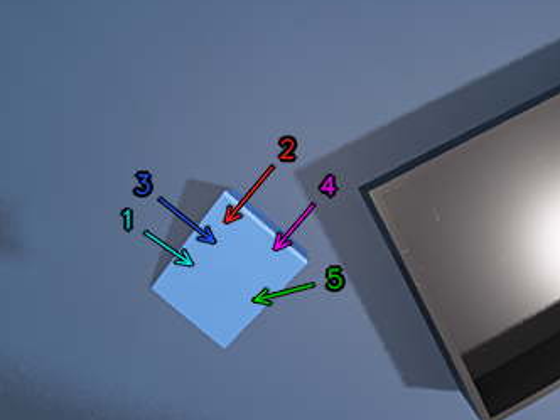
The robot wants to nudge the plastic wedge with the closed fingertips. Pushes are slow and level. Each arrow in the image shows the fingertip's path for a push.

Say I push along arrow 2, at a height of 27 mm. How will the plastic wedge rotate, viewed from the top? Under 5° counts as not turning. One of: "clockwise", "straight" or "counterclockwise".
counterclockwise
